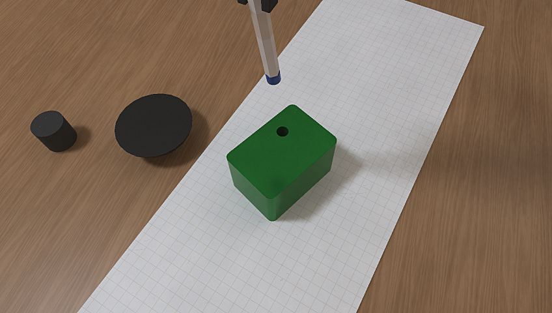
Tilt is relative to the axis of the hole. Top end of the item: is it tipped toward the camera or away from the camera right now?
toward
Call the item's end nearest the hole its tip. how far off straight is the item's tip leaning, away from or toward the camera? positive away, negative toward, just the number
+8°
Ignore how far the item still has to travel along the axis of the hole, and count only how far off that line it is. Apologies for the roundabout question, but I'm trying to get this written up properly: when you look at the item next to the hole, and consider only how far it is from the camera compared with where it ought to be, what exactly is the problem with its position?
It's too close to the camera
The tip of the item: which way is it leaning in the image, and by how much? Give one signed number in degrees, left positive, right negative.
-5°
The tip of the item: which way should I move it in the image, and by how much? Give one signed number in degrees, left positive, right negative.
5°
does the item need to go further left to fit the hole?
no
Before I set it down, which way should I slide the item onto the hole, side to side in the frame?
Right
